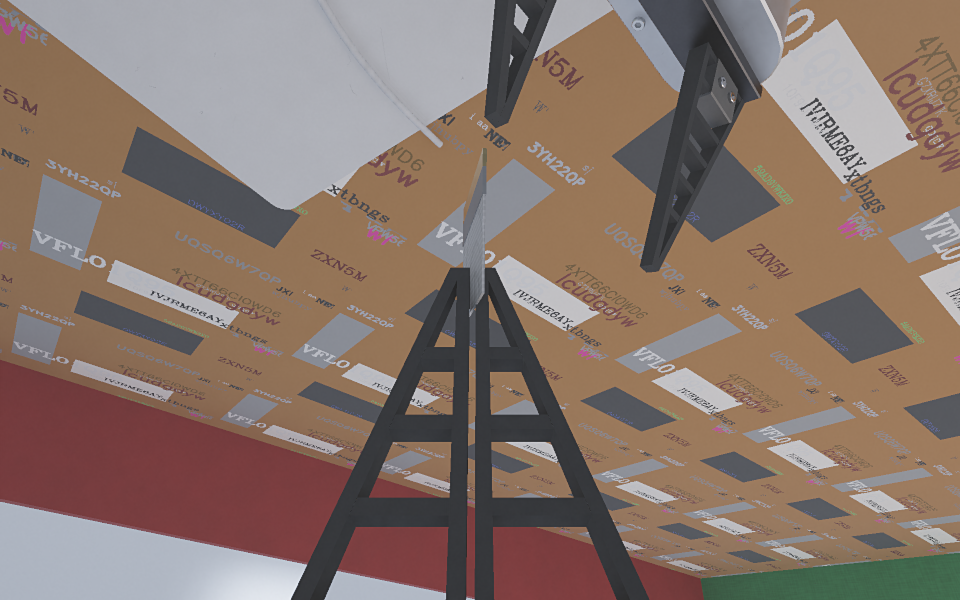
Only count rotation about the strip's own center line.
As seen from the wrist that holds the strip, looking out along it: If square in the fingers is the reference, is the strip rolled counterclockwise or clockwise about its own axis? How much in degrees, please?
Clockwise, 9 degrees

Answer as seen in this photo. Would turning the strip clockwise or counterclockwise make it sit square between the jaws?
Counterclockwise

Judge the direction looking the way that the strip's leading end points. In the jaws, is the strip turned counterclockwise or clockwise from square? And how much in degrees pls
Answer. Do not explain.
Clockwise, 9 degrees

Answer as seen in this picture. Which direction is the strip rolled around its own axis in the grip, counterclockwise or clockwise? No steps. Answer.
Clockwise
